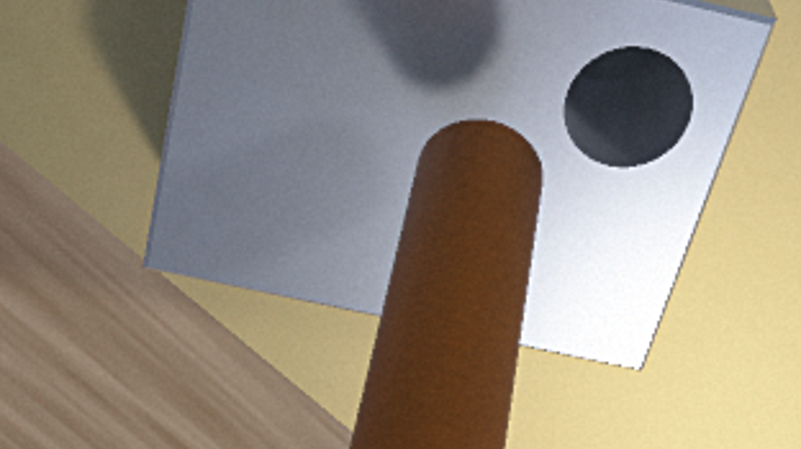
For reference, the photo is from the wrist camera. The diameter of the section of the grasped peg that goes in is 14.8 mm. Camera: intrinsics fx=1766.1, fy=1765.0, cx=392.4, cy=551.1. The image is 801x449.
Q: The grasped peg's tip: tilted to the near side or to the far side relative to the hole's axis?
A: Near side
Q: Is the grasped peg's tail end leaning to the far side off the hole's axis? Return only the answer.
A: Yes
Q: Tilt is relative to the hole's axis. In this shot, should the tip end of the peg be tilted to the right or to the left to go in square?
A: It should be tilted to the left.
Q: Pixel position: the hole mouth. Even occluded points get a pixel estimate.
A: (628, 108)
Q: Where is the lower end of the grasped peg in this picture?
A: (479, 175)
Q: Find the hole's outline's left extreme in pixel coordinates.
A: (564, 120)
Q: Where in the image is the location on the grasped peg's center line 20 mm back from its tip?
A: (460, 275)
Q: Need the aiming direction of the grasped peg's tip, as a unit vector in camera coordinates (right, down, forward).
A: [0.14, -0.69, 0.71]
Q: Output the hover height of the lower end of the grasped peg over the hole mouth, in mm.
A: 14.6 mm
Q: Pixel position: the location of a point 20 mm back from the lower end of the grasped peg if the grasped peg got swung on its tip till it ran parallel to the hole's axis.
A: (486, 259)
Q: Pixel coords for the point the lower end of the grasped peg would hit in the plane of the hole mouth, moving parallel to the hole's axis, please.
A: (475, 121)
